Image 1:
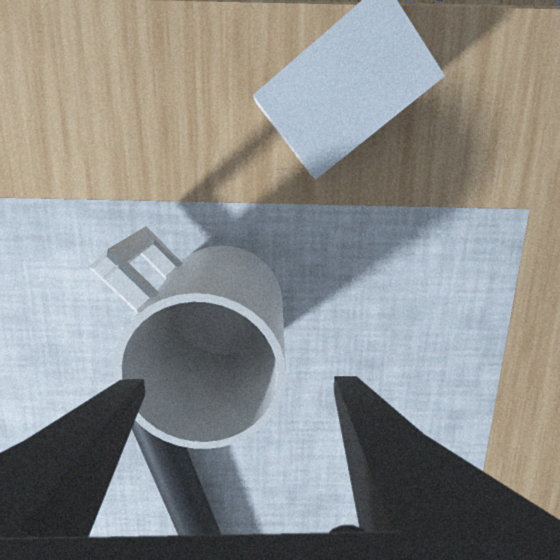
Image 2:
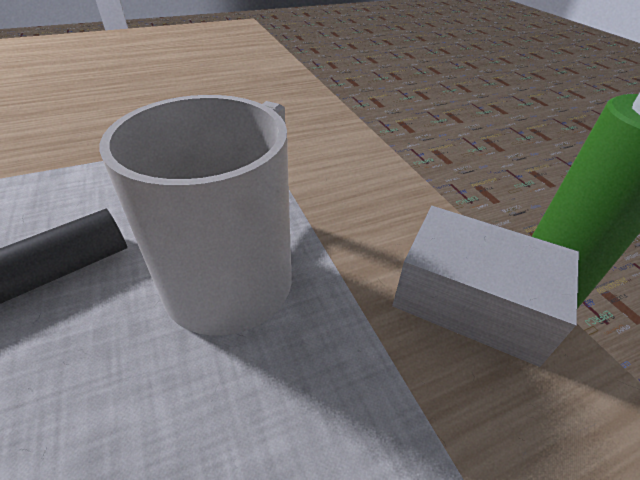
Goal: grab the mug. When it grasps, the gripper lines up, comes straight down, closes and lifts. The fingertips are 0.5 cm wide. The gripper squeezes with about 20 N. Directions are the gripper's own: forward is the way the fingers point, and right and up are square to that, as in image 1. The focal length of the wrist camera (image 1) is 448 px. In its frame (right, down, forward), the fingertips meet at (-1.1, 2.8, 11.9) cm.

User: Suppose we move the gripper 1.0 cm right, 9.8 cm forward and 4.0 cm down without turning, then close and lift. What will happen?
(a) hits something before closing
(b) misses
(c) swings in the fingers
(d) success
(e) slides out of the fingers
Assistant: d

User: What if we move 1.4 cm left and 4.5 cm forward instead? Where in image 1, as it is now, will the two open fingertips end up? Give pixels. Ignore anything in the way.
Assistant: (141, 323) and (280, 321)

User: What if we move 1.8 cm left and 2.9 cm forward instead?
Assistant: (114, 342) and (267, 340)
